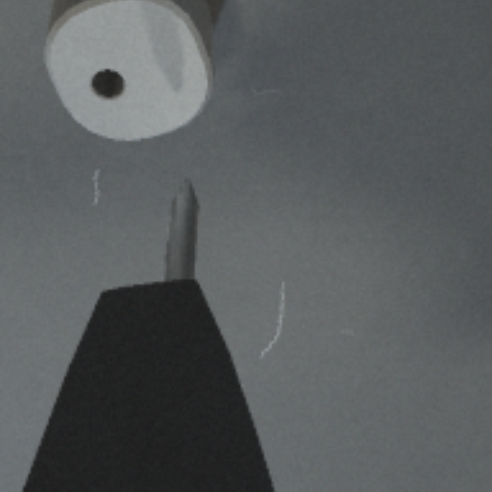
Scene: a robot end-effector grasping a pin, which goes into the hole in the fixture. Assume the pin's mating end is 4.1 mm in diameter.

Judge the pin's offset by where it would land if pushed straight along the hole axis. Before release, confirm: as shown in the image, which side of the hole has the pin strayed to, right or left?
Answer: Right
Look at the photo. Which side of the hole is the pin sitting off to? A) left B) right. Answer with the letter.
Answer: B
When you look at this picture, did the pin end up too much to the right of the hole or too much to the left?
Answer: right
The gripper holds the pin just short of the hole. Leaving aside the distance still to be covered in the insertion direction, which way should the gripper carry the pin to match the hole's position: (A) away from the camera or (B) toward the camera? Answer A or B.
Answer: B
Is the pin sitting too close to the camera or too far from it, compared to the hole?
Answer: Too far
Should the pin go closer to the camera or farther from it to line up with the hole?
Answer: Closer
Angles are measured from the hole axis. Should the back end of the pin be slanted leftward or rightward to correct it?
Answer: It should be slanted rightward.
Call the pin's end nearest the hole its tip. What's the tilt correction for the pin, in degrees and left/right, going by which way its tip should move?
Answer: 3° left
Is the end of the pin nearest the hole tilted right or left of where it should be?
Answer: right
